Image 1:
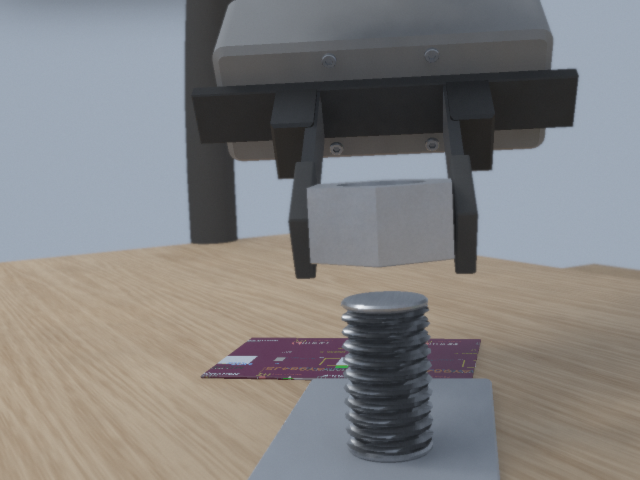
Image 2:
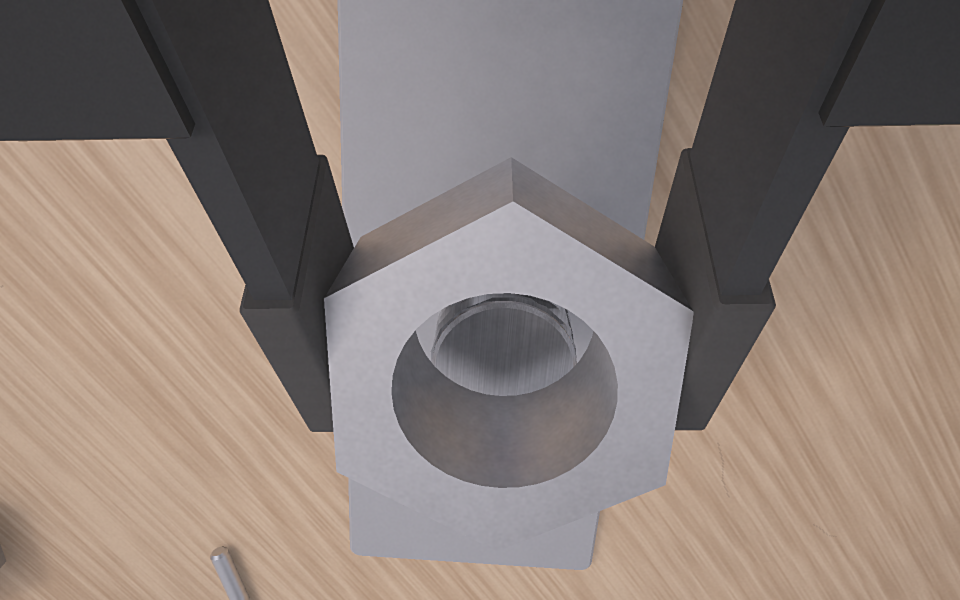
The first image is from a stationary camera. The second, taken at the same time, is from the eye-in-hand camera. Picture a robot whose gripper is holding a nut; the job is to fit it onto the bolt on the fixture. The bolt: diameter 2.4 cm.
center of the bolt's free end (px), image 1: [384, 298]
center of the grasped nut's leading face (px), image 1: [384, 256]
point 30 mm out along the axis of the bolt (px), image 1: [379, 185]
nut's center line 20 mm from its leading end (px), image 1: [381, 184]
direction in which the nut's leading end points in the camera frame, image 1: [0.05, 0.99, 0.11]
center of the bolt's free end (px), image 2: [504, 370]
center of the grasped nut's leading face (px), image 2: [504, 317]
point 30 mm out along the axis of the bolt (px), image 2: [504, 497]
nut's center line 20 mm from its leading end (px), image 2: [504, 394]
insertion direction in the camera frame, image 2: [0.03, -0.40, 0.91]
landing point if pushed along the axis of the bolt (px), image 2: [504, 290]
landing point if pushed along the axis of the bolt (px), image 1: [385, 289]
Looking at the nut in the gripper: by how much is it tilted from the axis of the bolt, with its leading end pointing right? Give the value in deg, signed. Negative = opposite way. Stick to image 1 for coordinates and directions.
0
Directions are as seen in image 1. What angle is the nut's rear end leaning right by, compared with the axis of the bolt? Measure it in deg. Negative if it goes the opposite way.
0
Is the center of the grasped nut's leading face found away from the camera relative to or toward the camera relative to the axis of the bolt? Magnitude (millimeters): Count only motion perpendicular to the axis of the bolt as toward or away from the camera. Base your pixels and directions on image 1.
away, 13.7 mm
